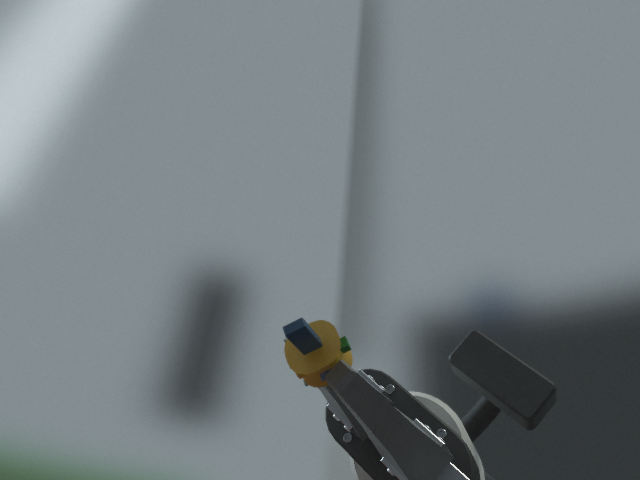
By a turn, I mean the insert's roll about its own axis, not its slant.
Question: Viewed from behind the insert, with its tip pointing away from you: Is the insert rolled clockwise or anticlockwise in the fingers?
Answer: anticlockwise
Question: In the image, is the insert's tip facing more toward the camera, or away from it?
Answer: toward
